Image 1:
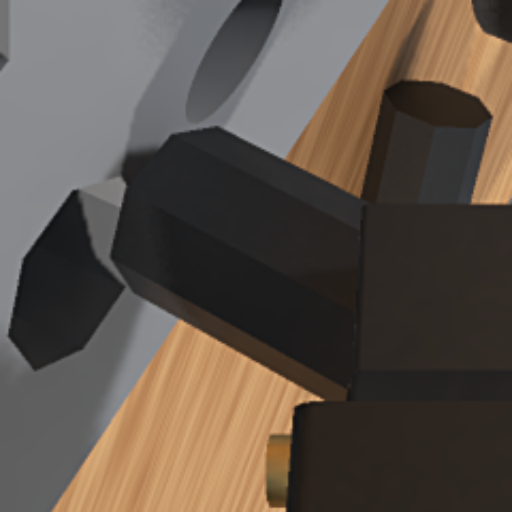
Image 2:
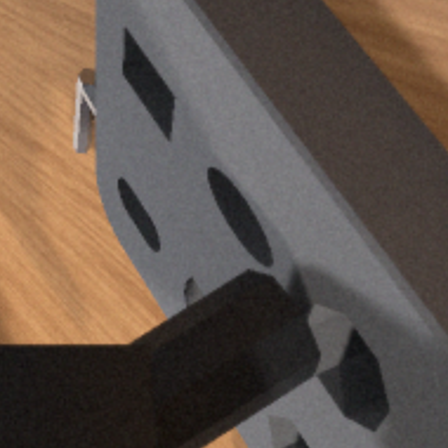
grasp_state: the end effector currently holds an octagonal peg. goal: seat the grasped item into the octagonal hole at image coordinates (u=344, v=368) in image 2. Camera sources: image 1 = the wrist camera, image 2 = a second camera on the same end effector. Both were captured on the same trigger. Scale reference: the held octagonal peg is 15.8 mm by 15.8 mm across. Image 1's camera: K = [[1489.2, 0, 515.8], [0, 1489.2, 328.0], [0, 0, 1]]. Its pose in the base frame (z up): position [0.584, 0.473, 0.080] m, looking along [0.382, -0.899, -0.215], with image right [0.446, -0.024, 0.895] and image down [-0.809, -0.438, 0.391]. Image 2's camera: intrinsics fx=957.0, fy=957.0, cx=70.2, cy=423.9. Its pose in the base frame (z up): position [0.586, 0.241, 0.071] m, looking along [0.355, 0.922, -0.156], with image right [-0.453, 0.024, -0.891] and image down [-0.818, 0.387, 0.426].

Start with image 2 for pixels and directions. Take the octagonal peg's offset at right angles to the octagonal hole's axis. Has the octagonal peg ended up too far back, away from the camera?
Yes
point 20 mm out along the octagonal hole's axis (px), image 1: (271, 362)
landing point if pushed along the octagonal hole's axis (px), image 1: (138, 193)

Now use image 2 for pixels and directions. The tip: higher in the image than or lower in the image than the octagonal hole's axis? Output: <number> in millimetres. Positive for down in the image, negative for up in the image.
-9.3
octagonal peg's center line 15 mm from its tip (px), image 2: (190, 380)
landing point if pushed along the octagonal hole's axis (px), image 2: (306, 310)
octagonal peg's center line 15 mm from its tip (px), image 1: (306, 279)
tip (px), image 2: (281, 322)
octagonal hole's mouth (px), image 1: (78, 273)
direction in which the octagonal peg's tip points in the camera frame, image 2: [0.84, -0.53, 0.13]

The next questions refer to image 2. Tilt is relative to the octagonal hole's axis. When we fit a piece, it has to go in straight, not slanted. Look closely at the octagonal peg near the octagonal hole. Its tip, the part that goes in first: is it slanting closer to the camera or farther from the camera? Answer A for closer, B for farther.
A

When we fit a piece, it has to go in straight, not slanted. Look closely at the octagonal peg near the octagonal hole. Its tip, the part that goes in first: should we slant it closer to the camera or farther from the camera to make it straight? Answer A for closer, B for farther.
B

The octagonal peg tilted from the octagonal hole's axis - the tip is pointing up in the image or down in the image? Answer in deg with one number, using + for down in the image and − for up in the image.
-7

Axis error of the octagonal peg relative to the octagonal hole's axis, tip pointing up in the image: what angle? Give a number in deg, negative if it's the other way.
+7
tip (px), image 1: (175, 209)
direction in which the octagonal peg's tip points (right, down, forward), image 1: [-0.84, -0.44, 0.31]
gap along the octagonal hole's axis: 4.0 mm
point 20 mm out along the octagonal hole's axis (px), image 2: (214, 432)

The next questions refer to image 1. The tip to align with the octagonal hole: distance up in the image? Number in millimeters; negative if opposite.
-8.9

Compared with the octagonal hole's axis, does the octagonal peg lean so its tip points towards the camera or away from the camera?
away
